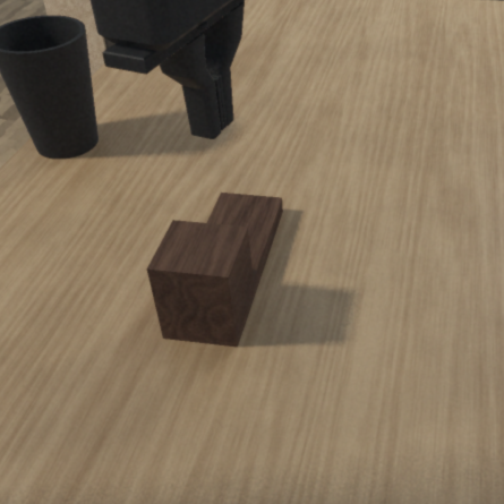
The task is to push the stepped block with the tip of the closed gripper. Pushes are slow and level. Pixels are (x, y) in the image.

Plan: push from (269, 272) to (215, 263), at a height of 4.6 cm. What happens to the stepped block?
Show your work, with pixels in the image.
In the image, it goes mostly left.
The center of mass is at (216, 267). Projected to the push's height, it's at (211, 237).
The push's line passes below the center of mass.
Pushing left, below the center of mass, turns it clockwise.
Answer: It slides, and turns clockwise by about 15° (seen from above).
